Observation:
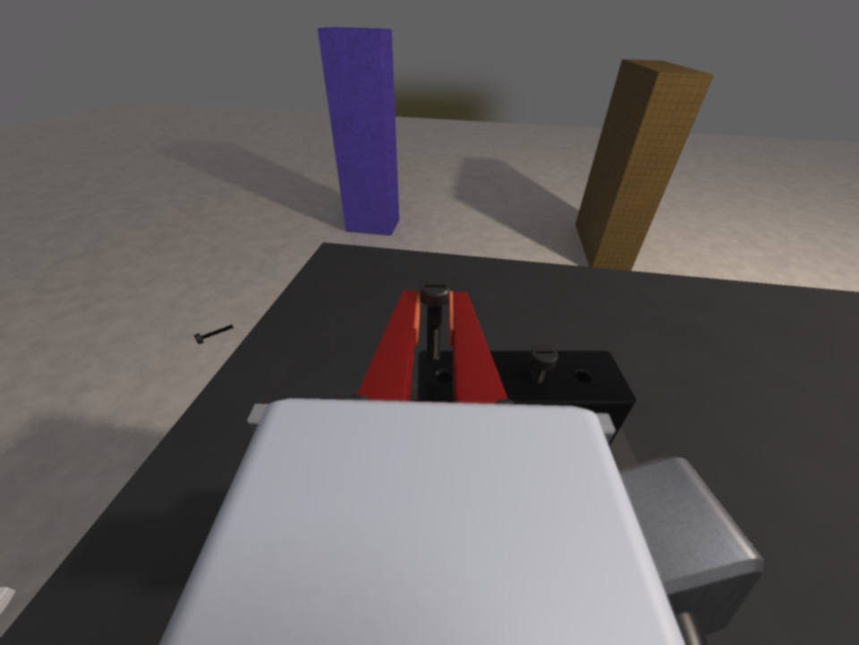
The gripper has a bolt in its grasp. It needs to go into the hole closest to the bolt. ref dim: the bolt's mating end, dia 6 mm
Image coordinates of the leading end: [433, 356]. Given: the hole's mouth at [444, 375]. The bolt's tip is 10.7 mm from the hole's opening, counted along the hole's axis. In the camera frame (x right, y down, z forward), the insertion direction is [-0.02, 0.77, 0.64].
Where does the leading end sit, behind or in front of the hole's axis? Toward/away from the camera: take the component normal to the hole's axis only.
Behind
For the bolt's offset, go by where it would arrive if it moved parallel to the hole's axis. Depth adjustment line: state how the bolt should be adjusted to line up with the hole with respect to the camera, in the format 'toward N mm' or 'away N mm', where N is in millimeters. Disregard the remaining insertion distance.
toward 1.6 mm
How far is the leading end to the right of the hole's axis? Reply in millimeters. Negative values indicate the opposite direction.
-5.5
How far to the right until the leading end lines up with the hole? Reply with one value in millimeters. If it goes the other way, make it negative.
+5.5
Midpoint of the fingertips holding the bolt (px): [434, 298]
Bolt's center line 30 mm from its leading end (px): [434, 300]
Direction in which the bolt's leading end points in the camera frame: [-0.02, 0.77, 0.64]
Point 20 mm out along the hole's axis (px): [446, 343]
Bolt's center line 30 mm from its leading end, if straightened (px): [434, 300]
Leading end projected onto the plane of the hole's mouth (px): [432, 372]
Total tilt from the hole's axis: 0°
